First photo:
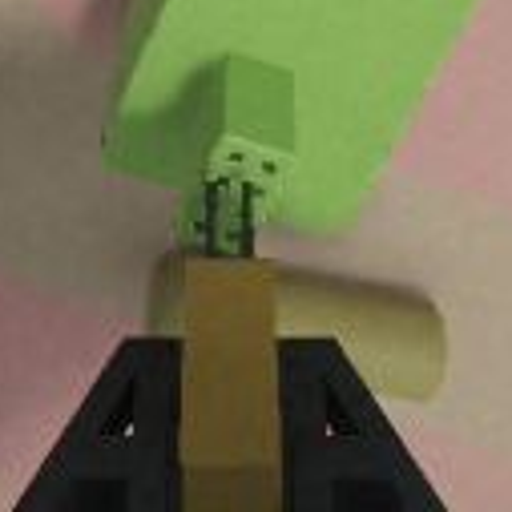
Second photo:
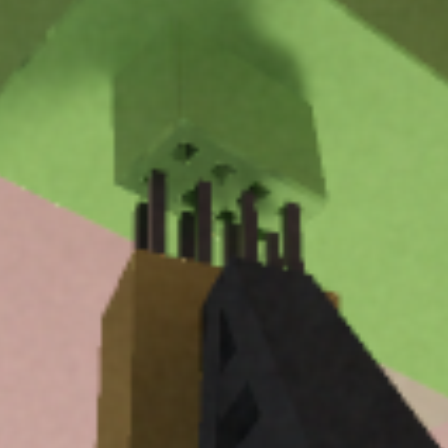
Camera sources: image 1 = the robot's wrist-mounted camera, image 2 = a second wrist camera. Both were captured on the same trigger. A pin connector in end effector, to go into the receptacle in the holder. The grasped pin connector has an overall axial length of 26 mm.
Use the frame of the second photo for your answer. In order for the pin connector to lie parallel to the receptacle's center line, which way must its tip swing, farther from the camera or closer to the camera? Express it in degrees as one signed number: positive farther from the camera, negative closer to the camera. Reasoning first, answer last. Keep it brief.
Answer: If it were straight, the pin connector would be seen about 47° from end-on
It's seen about 48° from end-on
Its rear end leans 48 - 47 = 1° farther from the camera, so its tip points closer to the camera
Answer: 1
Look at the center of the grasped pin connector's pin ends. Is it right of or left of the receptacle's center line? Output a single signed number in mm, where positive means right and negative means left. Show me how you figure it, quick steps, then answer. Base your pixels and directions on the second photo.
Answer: Tip at (216, 206), receptacle at (223, 196)
Gap along the axis ≈ 1.7 mm
Pushed straight in, it lands at (214, 190)
Its miss has a component of 8.3 px left
Scale that way ≈ 13.11 px/mm
Offset = 8.3 / 13.11 = 0.6 mm
Answer: -0.6
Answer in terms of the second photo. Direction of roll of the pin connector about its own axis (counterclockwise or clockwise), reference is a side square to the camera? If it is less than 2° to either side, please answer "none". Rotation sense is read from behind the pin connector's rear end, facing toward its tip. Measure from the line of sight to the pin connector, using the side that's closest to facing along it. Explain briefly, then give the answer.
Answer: Across its tip, its midline runs from (143, 189) to (287, 223)
Square to the camera, that would run from (139, 208) to (293, 204)
So it's rolled about 22° clockwise
Answer: Clockwise
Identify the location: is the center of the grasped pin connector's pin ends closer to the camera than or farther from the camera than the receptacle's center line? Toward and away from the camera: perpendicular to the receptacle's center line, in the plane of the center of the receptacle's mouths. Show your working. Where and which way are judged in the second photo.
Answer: The second photo: tip at (216, 206), receptacle at (223, 196)
The first photo: tip at (228, 220), receptacle at (233, 199)
Let g be the gap along the axis, d the offset away from the second photo's camera, and s the offset to the right in the second photo
s ≈ -0.6 mm
In the second photo it looks 0.7 mm out along the axis: 0.72 g + 0.69 d = 0.7
In the first photo it looks 1.9 mm out along the axis: 0.77 g - 0.28 d - 0.58 s = 1.9
Solving: g = 1.7 mm, d = -0.8 mm
Answer: Closer
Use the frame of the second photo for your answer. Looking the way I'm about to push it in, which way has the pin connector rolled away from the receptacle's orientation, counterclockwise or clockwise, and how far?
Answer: Counterclockwise, 20°.
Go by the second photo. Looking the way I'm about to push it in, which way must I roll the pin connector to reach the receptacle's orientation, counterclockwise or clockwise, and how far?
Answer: Clockwise, 20°.
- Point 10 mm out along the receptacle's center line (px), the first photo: (230, 293)
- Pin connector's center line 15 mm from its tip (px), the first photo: (229, 377)
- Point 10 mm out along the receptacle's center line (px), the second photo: (234, 298)
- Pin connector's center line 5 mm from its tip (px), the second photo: (217, 257)
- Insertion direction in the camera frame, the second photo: [-0.05, -0.82, 0.57]
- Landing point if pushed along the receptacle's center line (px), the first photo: (229, 206)
